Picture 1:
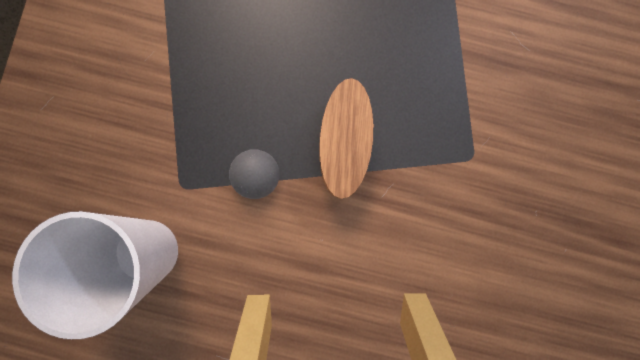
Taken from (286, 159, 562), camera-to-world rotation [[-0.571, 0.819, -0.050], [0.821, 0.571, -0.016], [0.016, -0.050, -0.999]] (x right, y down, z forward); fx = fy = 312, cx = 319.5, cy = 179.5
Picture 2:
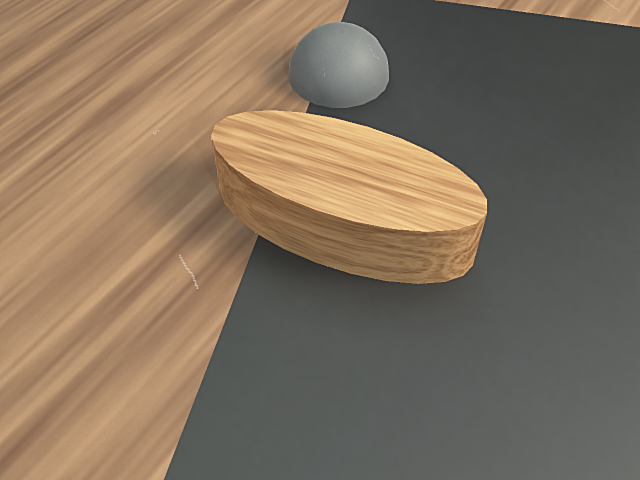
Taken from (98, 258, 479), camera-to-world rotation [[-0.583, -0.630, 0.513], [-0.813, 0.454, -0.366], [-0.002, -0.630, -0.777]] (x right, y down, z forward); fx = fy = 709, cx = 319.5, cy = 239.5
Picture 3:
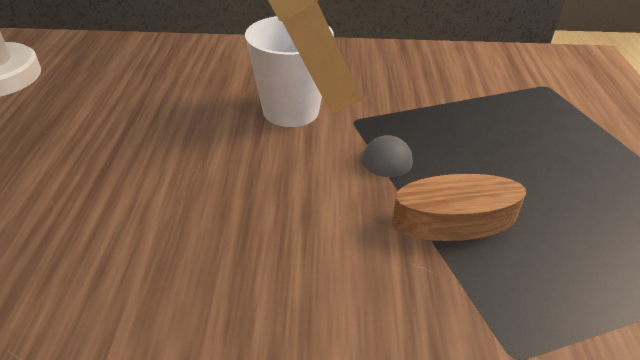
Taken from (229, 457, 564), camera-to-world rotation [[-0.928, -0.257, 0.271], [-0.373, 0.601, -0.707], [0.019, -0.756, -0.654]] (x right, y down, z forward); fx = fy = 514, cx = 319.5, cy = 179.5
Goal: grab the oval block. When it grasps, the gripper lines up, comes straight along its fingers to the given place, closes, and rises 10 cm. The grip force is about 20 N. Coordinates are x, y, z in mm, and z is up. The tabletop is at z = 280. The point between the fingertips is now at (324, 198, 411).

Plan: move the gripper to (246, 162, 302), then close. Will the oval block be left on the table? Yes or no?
No

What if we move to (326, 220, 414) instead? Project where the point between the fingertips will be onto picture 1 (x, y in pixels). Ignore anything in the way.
(374, 342)

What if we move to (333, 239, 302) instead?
(362, 298)
